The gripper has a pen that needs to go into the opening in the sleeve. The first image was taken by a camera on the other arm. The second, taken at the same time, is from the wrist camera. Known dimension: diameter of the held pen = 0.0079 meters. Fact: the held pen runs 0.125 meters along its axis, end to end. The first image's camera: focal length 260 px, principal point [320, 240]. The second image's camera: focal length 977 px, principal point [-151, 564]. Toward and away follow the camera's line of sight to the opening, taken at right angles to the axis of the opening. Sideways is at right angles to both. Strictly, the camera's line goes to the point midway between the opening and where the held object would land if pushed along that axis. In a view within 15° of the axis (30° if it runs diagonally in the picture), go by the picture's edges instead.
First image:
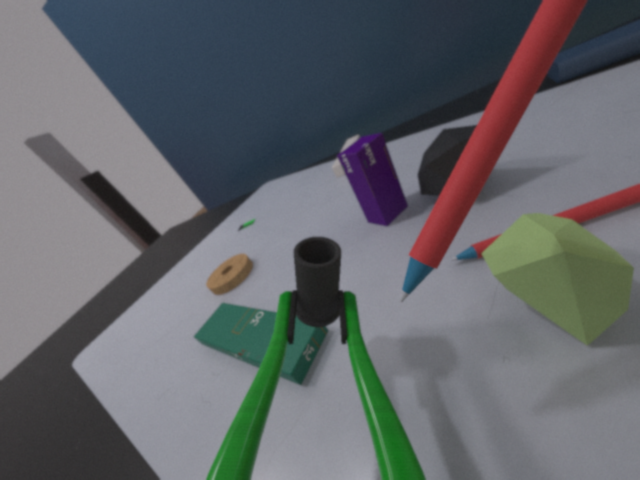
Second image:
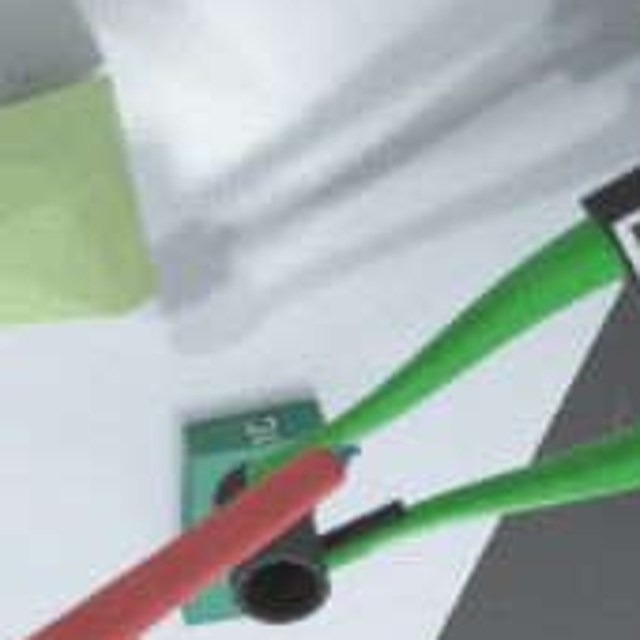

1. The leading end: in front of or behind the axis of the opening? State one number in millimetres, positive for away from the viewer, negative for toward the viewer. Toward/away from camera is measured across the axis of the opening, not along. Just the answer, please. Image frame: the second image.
-29.3
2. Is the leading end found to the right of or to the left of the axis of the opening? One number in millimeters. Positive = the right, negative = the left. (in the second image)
+17.4
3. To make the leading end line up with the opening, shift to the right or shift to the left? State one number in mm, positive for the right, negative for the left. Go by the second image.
-17.4
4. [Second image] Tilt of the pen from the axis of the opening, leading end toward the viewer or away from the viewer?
Away
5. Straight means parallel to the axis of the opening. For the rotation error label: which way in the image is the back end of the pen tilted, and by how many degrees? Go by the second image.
Left, 30°
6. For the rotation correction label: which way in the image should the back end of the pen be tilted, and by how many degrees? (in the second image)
Right, 30°
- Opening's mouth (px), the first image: [317, 250]
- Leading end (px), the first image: [400, 301]
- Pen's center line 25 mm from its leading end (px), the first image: [446, 217]
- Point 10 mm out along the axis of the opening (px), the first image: [317, 227]
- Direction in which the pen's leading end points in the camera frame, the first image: [-0.41, 0.89, 0.18]
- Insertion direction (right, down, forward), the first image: [0.00, 0.79, 0.61]
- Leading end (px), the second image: [357, 444]
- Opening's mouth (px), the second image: [280, 591]
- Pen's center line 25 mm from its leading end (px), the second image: [280, 498]
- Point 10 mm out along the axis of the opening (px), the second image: [287, 625]
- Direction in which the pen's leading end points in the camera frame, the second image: [0.74, -0.39, 0.54]
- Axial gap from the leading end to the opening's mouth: 2.9 mm
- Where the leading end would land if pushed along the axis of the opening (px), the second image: [354, 435]
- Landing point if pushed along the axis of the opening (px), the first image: [398, 308]
